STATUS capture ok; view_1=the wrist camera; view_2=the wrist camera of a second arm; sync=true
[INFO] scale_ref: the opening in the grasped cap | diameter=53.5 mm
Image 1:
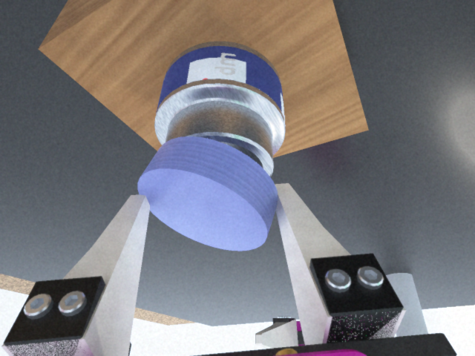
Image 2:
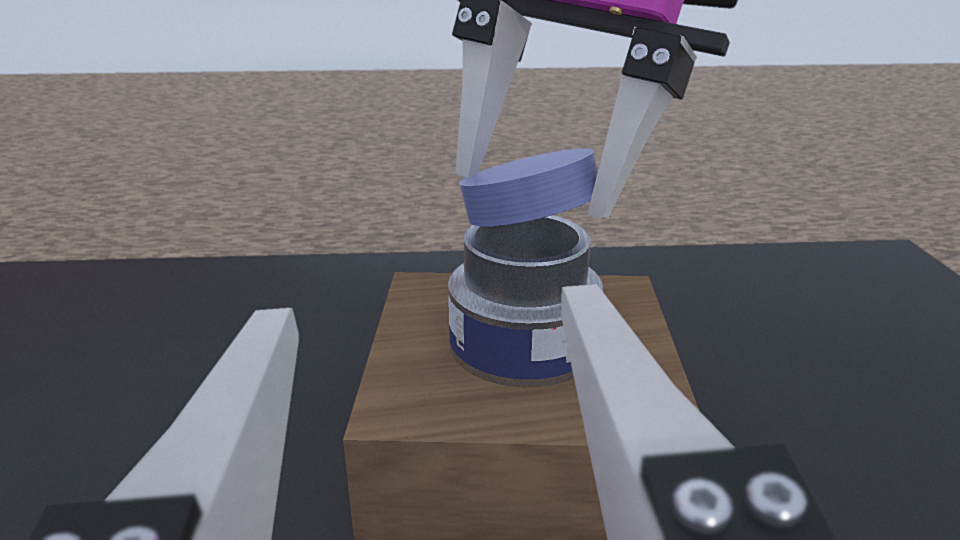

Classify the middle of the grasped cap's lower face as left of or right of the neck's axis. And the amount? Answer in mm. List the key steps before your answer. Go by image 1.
Leading end at (215, 183), neck at (217, 171)
Gap along the axis ≈ 11.2 mm
Pushed straight on, it lands at (217, 163)
Its miss has a component of 1.1 px left
Scale that way ≈ 2.15 px/mm
Offset = 1.1 / 2.15 = 0.5 mm
Answer: 0.5 mm left
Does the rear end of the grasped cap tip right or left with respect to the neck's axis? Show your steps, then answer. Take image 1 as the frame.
Leading end at (215, 183)
10 mm back along its center line: (206, 202)
If it were straight, that would be at (214, 203)
The difference has a component of 7.5 px left
At about 2.39 px/mm, that's 7.5 / 2.39 = 3.1 mm
Its rear end leans asin(3.1 / 10) = 18° that way, so its leading end points right
Answer: left
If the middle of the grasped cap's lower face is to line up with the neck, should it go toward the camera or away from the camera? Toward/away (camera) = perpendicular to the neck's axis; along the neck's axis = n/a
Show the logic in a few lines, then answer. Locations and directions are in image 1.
Image 1: leading end at (215, 183), neck at (217, 171)
Image 2: leading end at (534, 205), neck at (526, 235)
Let g be the gap along the axis, d the offset away from image 1's camera, and s the offset to the right in image 1
s ≈ -0.5 mm
In image 1 it looks 5.6 mm out along the axis: 0.82 g + 0.57 d = 5.6
In image 2 it looks 12.6 mm out along the axis: 0.91 g - 0.35 d - 0.21 s = 12.6
Solving: g = 11.3 mm, d = -6.4 mm
Answer: away
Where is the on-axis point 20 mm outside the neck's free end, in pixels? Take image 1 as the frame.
(215, 208)
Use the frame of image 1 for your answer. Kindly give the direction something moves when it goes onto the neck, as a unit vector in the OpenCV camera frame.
[0.03, -0.83, 0.56]
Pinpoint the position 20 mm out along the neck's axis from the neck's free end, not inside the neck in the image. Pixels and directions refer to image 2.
(528, 190)
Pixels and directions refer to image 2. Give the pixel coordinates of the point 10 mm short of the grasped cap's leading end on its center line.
(529, 182)
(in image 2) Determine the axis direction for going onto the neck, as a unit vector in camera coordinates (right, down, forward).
[0.00, 0.89, 0.45]
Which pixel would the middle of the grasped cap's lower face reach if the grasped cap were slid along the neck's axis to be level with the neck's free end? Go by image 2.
(533, 230)
